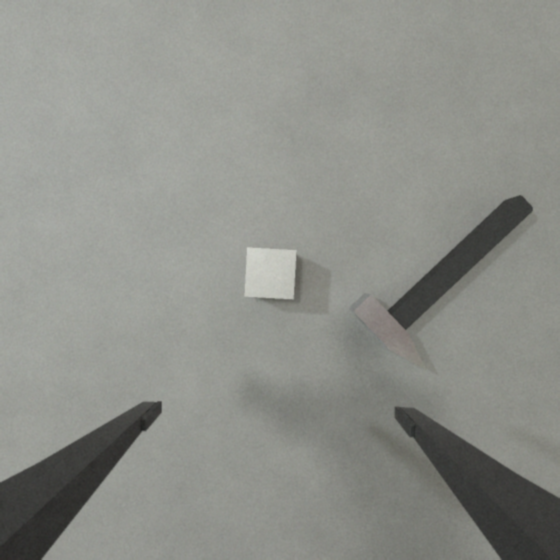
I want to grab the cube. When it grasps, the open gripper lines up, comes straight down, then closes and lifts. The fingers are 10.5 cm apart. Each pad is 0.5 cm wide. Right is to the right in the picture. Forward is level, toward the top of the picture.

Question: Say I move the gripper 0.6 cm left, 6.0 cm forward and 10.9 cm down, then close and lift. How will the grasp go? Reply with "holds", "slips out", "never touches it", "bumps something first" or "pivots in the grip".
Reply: never touches it

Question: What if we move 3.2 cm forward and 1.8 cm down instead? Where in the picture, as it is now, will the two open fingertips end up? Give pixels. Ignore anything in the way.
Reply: [174, 329] and [382, 334]

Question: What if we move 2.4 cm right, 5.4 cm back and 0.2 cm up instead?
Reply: [214, 527] and [446, 532]
